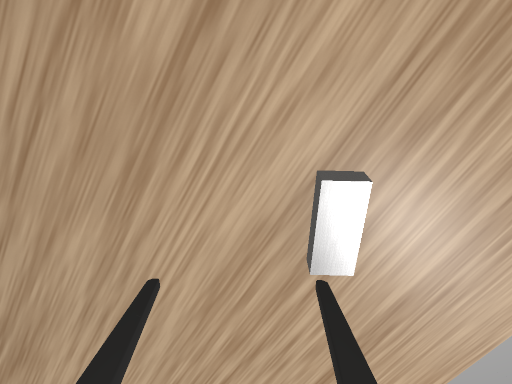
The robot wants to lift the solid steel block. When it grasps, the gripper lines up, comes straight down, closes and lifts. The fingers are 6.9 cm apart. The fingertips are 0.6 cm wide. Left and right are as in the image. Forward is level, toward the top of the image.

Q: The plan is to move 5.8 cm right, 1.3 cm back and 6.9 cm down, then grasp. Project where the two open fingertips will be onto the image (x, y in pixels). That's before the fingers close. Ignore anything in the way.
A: (280, 227) and (384, 228)

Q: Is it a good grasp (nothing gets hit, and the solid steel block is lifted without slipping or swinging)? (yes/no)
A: yes
